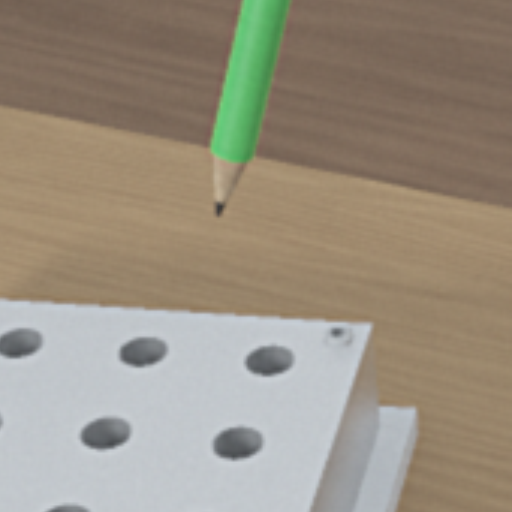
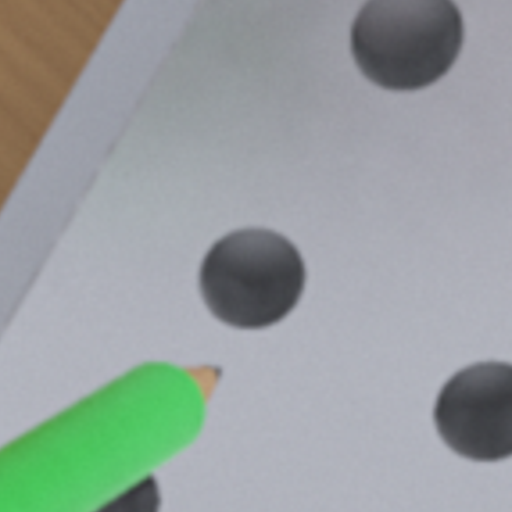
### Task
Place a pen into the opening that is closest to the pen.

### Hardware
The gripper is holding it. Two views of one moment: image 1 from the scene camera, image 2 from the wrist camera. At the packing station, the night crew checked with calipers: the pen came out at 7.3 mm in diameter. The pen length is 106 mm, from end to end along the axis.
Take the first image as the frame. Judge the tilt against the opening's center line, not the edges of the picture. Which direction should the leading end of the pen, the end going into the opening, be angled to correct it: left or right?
right

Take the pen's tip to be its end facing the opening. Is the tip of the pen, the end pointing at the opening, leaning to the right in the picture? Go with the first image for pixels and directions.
No

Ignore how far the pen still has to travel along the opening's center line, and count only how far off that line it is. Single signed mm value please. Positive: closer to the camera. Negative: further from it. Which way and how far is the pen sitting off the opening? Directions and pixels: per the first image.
3.5

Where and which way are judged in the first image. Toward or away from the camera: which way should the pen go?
Away from the camera

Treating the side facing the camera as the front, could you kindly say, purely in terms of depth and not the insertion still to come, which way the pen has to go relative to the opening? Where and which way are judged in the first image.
Toward the back

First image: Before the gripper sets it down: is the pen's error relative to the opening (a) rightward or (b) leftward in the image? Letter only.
a

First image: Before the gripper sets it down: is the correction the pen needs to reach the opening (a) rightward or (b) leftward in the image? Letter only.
b

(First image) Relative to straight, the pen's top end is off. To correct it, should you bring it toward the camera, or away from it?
toward

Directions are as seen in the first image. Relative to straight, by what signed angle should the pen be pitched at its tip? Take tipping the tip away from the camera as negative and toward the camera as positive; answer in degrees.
-5°

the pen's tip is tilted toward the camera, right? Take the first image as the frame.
yes
